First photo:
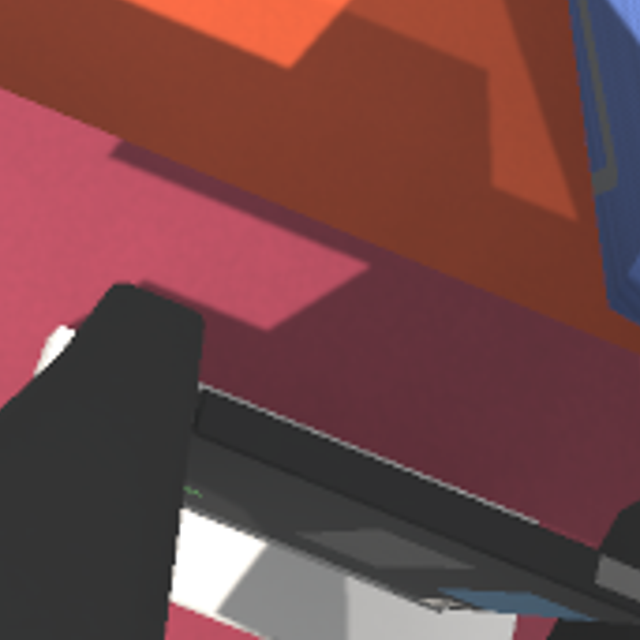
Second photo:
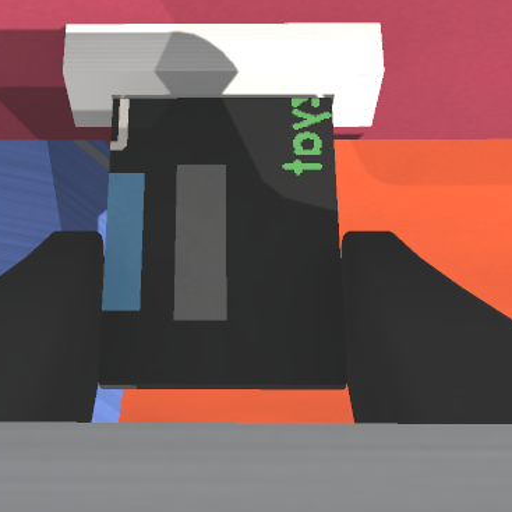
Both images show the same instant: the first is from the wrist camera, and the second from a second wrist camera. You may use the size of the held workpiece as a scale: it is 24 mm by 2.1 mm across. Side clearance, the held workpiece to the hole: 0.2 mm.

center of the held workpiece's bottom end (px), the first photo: x=273, y=520
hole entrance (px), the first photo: x=271, y=521
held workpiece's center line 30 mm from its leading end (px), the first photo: x=421, y=508
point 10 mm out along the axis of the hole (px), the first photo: x=311, y=517
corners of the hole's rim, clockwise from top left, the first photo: x=101, y=428, x=452, y=571, x=441, y=614, x=86, y=469
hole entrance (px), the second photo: x=222, y=100
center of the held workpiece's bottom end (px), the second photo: x=222, y=101
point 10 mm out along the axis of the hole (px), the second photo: x=223, y=181
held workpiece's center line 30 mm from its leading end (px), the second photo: x=222, y=366
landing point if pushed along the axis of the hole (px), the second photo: x=222, y=100
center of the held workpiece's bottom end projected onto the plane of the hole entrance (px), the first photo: x=273, y=520
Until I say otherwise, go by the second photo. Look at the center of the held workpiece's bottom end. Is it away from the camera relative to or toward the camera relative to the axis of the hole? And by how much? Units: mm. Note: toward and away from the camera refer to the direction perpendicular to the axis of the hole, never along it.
away, 0.1 mm
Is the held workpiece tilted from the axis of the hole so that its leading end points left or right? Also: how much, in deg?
0 deg
